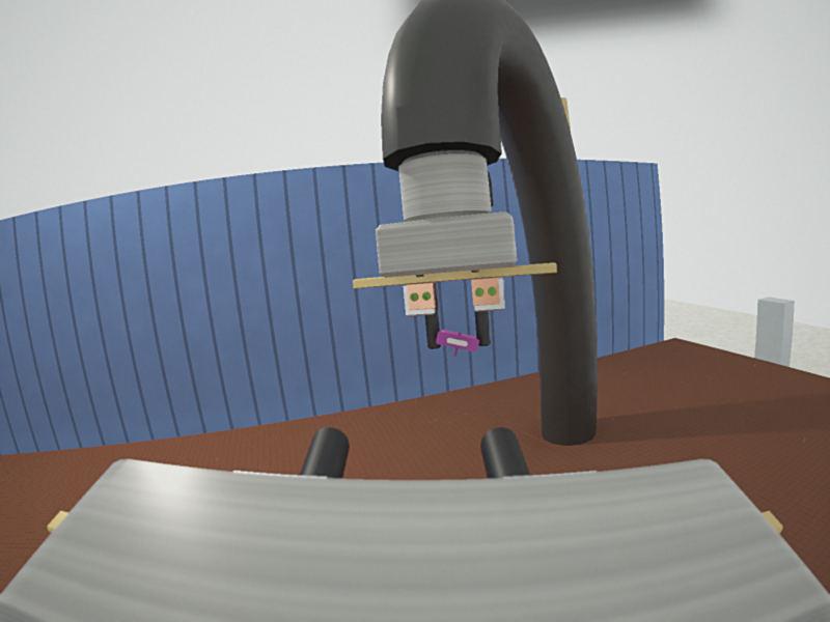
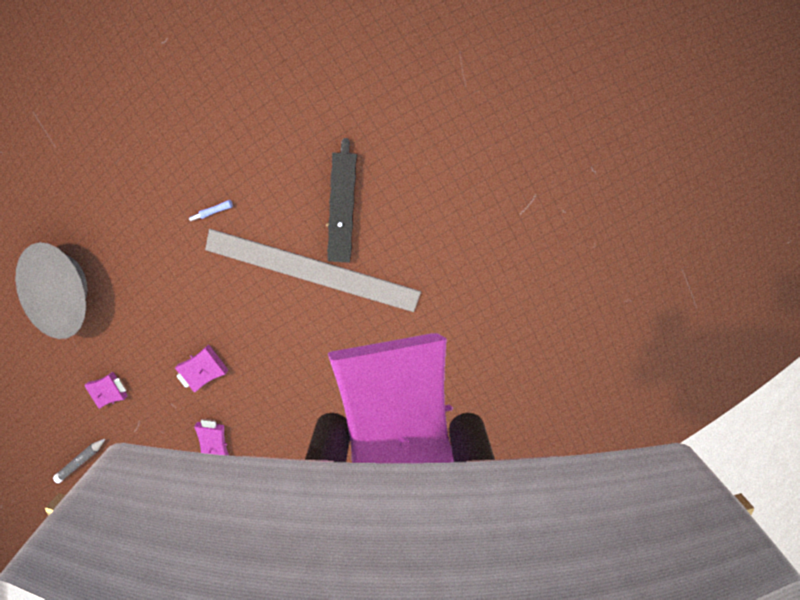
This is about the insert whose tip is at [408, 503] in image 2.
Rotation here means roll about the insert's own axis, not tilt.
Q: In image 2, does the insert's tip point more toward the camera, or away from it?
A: Away
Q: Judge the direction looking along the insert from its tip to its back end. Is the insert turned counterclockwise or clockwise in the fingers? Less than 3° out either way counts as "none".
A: Clockwise
